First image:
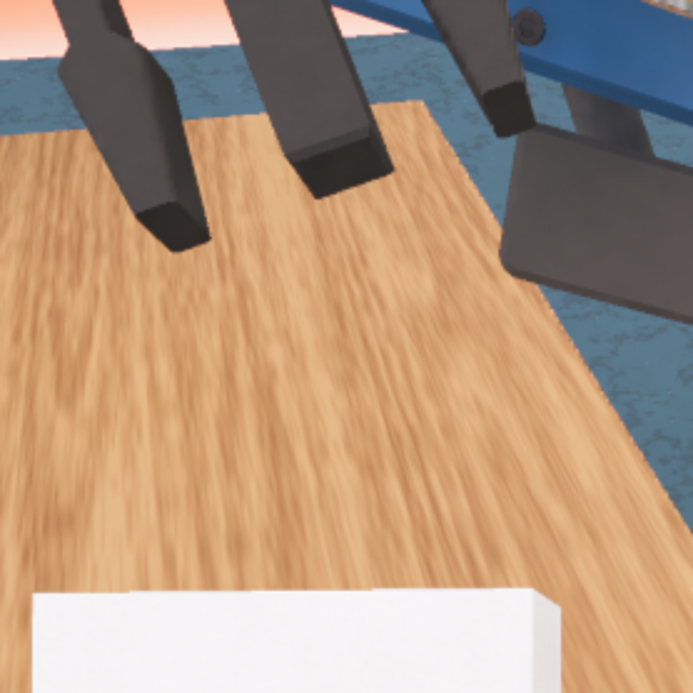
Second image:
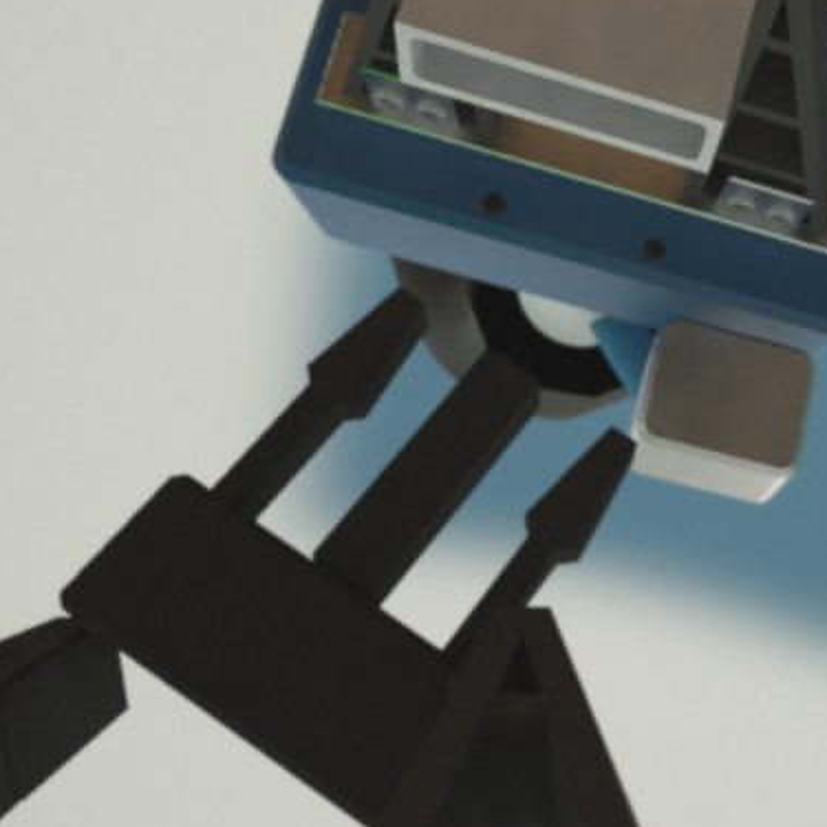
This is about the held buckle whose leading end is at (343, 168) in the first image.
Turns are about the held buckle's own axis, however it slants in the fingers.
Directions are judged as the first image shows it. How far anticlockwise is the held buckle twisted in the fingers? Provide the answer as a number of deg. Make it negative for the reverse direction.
12
